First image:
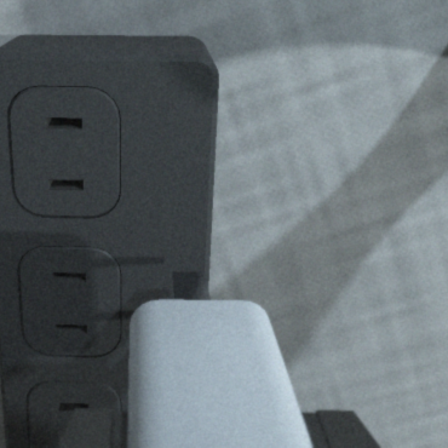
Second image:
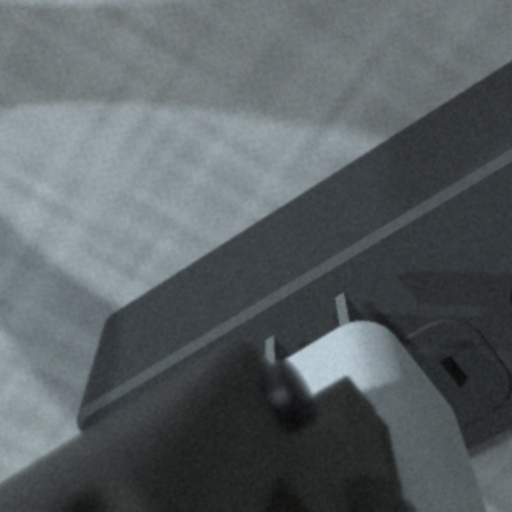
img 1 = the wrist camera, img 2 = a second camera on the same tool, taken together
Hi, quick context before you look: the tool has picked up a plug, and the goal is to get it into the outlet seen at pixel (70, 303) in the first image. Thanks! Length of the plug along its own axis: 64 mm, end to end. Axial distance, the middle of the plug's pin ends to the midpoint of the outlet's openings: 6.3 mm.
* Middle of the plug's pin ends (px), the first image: [187, 301]
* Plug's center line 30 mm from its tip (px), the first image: [202, 414]
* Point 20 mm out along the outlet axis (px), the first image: [55, 364]
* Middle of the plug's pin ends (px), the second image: [315, 329]
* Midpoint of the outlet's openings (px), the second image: [422, 390]
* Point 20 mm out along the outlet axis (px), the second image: [448, 487]
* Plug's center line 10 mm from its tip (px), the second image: [320, 372]
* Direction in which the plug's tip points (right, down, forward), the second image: [0.01, -0.35, 0.94]
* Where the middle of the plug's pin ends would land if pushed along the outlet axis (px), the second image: [313, 304]
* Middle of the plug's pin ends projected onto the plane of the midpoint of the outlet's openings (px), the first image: [186, 285]
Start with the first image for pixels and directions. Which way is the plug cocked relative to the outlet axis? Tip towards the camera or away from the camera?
Towards
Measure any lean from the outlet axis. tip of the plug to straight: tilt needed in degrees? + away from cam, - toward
+2°
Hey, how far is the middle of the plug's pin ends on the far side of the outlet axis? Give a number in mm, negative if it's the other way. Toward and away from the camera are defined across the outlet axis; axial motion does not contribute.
-6.7
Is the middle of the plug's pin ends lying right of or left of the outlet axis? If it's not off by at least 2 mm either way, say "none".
Right
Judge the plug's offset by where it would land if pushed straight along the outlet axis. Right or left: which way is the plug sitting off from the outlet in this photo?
right
